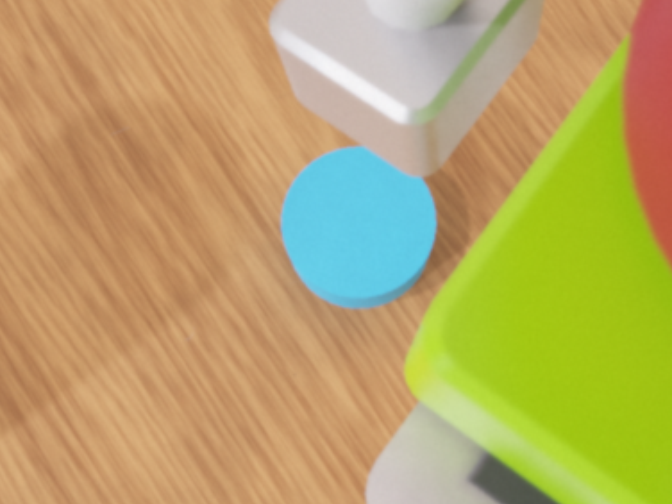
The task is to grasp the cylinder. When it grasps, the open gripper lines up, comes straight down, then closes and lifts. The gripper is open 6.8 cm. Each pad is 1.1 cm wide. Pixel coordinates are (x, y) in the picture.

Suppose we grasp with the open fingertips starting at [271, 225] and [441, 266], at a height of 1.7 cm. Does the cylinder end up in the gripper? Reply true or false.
true
